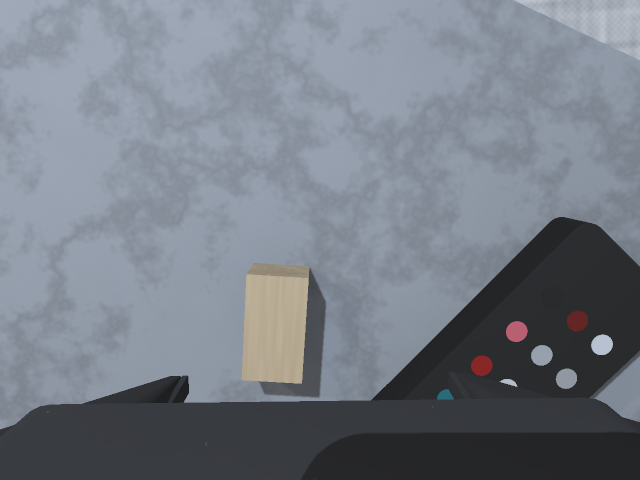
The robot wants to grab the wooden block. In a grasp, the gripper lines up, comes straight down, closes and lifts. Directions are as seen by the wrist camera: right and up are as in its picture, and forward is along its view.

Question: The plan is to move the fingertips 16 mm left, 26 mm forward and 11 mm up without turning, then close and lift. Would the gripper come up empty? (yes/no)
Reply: no

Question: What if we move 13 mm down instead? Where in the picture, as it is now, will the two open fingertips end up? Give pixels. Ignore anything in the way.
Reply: [190, 428] and [449, 424]

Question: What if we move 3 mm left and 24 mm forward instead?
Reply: [198, 363] and [421, 361]
